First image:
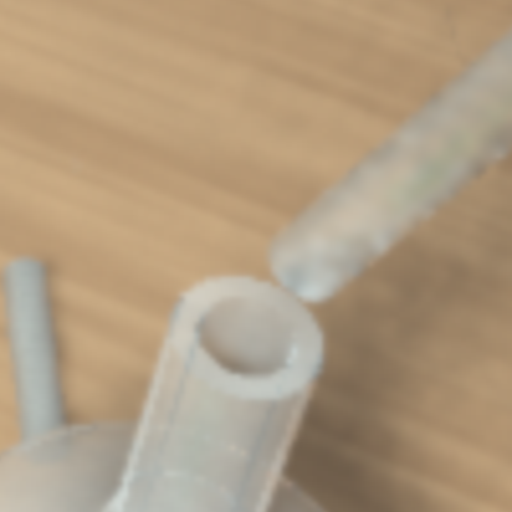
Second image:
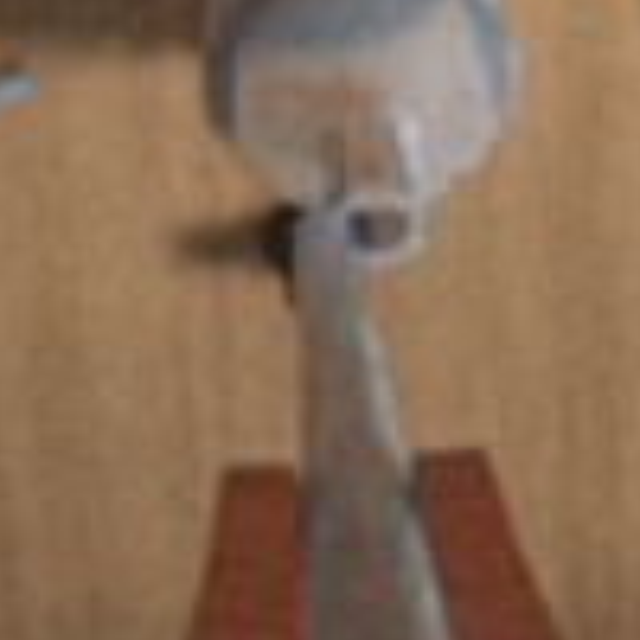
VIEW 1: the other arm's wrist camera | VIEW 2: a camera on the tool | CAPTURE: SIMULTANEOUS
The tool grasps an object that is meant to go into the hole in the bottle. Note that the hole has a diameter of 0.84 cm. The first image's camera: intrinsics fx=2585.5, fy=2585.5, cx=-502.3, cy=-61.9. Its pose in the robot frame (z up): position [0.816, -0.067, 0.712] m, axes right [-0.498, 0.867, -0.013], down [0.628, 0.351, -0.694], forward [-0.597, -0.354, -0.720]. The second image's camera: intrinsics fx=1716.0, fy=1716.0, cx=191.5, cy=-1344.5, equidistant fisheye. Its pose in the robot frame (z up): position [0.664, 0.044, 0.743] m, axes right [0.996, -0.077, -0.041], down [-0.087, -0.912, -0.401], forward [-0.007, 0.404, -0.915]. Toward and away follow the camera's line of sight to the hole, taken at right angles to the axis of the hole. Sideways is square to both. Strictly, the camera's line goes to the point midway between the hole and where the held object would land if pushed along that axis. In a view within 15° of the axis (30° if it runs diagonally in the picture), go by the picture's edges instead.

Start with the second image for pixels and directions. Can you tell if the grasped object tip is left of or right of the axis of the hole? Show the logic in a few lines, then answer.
Tip at [321, 233], hole at [377, 228]
Gap along the axis ≈ 3.7 mm
Pushed straight in, it lands at [320, 221]
Its miss has a component of 56.1 px left
Scale that way ≈ 7.95 px/mm
Offset = 56.1 / 7.95 = 7.1 mm
Final answer: left
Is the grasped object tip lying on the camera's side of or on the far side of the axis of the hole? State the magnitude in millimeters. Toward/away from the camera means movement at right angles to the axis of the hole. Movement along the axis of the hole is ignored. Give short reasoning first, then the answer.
The second image: tip at [321, 233], hole at [377, 228]
The first image: tip at [304, 264], hole at [246, 337]
Let g be the gap along the axis, d the offset away from the second image's camera, and s the offset to the right in the second image
s ≈ -7.1 mm
In the second image it looks -0.3 mm out along the axis: 0.49 g + 0.87 d + 0.03 s = -0.3
In the first image it looks 7.7 mm out along the axis: 0.61 g + 0.05 d - 0.79 s = 7.7
Solving: g = 3.6 mm, d = -2.1 mm
Final answer: camera's side, 2.1 mm
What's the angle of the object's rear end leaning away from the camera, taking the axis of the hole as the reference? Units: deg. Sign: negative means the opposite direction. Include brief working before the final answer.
If it were straight, the object would be seen about 29° from end-on
It's seen about 10° from end-on
Its rear end leans 29 - 10 = 19° towards the camera, so its tip points away from the camera
Final answer: -19
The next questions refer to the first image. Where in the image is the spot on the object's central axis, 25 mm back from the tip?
[464, 129]
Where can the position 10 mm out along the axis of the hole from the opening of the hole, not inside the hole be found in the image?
[269, 268]
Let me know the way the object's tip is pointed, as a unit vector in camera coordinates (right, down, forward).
[-0.26, 0.53, 0.80]
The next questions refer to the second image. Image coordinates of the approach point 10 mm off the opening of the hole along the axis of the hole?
[382, 263]
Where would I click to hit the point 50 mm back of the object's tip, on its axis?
[331, 309]
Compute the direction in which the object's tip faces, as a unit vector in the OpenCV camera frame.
[0.05, 0.68, 0.74]
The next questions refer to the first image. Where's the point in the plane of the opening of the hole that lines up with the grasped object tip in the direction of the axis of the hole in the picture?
[295, 289]
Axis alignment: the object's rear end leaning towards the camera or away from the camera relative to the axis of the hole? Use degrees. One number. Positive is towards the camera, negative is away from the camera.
2
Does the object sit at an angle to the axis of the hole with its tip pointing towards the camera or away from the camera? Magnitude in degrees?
away, 2 degrees
